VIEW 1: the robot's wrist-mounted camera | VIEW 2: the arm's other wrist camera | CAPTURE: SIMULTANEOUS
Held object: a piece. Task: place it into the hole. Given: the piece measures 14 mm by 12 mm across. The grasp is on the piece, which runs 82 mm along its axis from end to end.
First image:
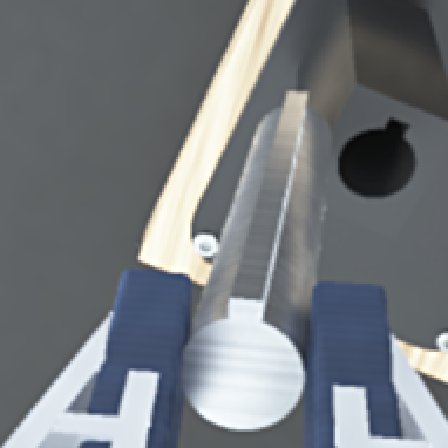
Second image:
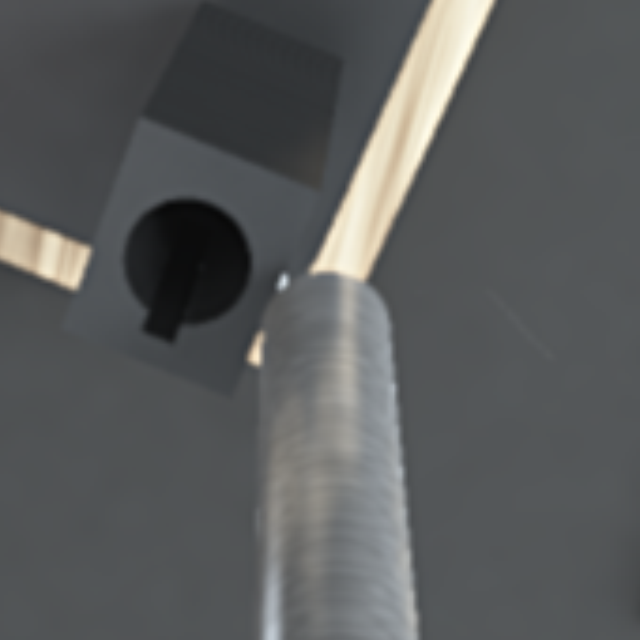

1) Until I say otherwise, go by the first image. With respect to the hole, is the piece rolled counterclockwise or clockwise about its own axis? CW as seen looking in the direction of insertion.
Counterclockwise

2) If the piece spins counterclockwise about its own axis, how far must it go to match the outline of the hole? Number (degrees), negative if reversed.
-20.7

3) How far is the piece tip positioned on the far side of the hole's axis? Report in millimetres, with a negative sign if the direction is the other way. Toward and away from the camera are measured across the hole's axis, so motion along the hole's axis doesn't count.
-6.8

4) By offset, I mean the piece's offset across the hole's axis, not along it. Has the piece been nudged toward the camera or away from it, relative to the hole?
Toward it

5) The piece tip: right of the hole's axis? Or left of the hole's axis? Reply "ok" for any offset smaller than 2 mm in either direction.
Left

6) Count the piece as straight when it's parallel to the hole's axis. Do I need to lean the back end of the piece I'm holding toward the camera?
No.

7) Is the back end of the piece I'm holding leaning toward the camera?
Yes.

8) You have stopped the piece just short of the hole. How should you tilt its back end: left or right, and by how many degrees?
Right, 2.7°

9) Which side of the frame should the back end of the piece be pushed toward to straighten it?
Right

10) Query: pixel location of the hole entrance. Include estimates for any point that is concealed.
(376, 164)

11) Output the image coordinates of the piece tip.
(293, 141)

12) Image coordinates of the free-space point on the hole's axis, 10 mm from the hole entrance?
(379, 191)

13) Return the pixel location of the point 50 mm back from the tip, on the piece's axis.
(267, 255)

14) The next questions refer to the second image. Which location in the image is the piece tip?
(324, 330)

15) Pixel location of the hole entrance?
(187, 262)

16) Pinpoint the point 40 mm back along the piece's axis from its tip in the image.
(332, 563)

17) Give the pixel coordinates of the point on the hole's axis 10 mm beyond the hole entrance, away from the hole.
(175, 295)

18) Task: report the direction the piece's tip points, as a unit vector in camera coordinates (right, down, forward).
[0.07, -0.63, 0.78]

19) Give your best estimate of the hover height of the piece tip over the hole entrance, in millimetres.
3.8 mm

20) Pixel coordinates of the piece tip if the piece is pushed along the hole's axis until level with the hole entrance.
(326, 317)

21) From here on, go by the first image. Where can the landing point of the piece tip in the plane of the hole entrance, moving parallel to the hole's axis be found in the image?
(293, 132)
